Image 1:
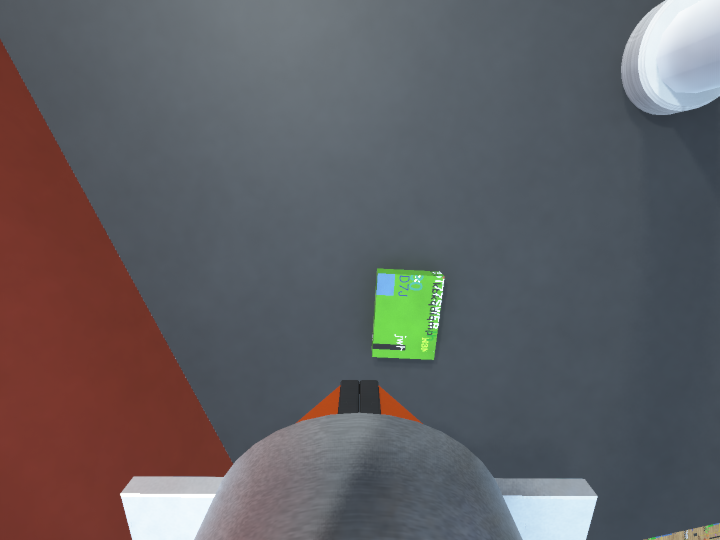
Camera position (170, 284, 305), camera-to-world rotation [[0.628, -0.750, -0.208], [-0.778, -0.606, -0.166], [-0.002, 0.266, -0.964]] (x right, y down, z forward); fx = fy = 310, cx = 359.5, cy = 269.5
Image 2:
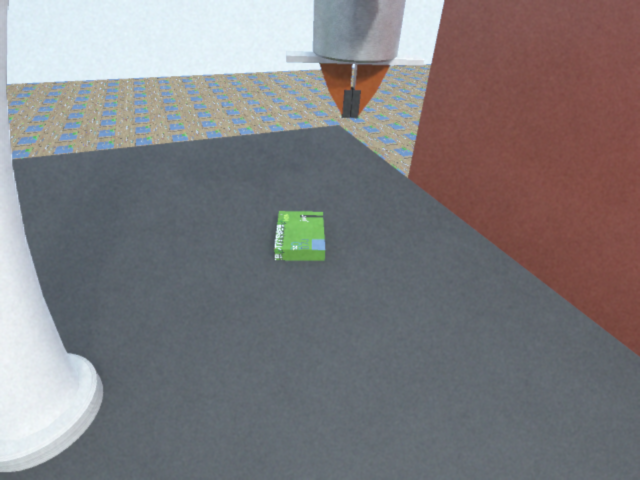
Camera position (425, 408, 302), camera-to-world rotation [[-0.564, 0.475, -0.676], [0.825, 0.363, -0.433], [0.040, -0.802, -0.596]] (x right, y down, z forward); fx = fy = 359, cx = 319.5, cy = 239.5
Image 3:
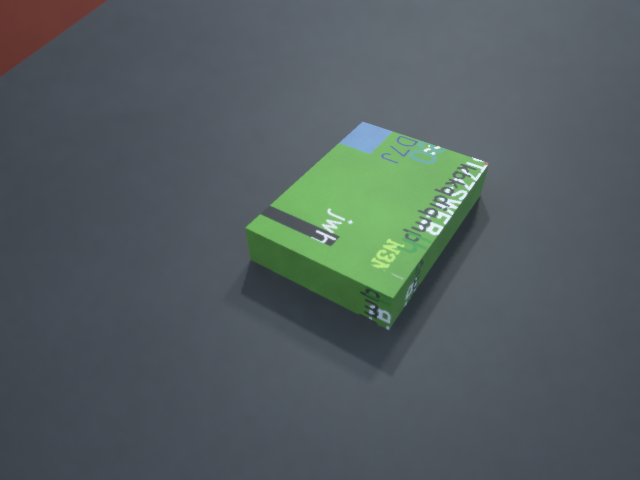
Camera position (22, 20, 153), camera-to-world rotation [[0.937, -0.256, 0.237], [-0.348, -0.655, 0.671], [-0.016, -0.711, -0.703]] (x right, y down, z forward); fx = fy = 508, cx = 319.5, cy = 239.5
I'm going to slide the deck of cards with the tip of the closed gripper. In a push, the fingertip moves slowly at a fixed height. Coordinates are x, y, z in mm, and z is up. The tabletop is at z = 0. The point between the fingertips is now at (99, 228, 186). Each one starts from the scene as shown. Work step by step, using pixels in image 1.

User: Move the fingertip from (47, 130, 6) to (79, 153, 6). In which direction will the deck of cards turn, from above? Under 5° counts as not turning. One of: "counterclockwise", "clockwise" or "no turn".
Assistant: Center of mass: (405, 314)
Path: (399, 367) to (402, 334)
The line of the push goes through the center of mass.
That leaves almost no lever to turn it.
Answer: no turn

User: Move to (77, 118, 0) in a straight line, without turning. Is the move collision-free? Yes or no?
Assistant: Path of the gripper's tip: (359, 393) to (424, 351)
Height above the table: 186 mm to 0 mm
After 196 mm, a finger hits the deck of cards at (421, 347).
Answer: No

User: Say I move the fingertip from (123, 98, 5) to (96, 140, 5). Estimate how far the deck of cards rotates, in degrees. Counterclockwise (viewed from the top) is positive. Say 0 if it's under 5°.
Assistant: Center of mass: (405, 314)
Path: (468, 333) to (422, 329)
Looking along the push, its line passes 17 mm left of the center of mass.
Pushing on the left turns it clockwise.
Answer: -16

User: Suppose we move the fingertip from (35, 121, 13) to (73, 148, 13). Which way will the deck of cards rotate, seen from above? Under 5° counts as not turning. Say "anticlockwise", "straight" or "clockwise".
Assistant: Center of mass: (405, 314)
Path: (399, 382) to (403, 343)
The line of the push goes through the center of mass.
That leaves almost no lever to turn it.
Answer: straight

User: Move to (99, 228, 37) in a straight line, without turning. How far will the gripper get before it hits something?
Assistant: Path of the gripper's tip: (359, 393) to (360, 287)
Height above the table: 186 mm to 37 mm
Nothing is in the way.
Answer: All the way
